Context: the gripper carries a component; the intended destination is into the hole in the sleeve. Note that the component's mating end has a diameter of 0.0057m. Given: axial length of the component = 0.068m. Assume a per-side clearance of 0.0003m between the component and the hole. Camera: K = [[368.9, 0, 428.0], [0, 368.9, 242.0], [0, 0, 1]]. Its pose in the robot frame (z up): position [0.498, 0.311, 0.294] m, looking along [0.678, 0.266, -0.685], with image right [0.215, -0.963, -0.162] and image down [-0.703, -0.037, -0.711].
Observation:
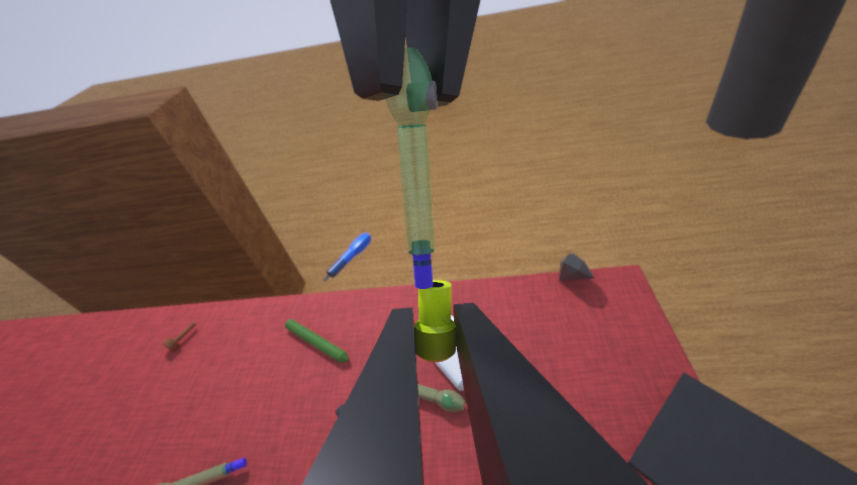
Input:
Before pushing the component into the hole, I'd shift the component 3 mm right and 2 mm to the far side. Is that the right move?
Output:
Not yet. Tilt the component's rear end 3.5° right, pivoting on its tip. Then make that move, and guide it straight in.
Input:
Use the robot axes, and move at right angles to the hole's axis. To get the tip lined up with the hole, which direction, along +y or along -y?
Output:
-y
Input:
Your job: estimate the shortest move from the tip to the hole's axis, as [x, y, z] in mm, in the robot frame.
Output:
[2.6, -2.6, -1.8]
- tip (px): (424, 286)
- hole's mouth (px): (434, 284)
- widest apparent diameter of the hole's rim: 19 px
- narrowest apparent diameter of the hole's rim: 6 px
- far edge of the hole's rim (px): (434, 282)
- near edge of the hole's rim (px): (434, 287)
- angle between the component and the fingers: 3.9°
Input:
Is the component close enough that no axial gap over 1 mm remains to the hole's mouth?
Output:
yes
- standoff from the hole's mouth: 0 mm
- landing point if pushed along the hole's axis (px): (424, 287)
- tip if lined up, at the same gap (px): (434, 283)
